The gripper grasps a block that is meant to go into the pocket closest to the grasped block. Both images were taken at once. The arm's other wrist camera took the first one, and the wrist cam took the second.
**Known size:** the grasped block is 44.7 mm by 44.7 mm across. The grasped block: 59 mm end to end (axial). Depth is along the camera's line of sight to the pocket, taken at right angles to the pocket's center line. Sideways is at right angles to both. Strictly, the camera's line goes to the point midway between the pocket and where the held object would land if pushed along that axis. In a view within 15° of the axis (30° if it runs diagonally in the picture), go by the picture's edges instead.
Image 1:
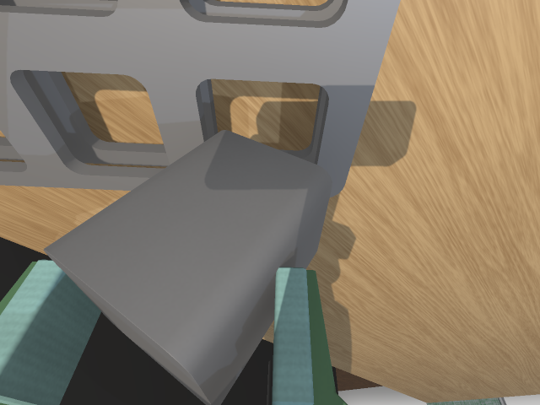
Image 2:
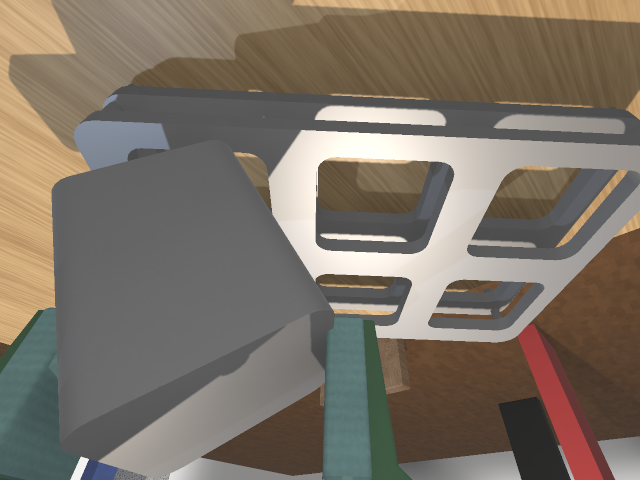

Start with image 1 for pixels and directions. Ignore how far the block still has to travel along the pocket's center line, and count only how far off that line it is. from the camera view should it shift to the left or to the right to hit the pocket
to the left
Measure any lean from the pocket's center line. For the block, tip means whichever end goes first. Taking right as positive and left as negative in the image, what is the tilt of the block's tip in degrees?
31°
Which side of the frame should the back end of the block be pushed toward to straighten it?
Right
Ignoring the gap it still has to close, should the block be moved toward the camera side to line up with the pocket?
Yes
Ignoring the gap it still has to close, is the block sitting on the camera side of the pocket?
No
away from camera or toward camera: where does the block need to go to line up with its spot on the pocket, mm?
toward camera, 11 mm
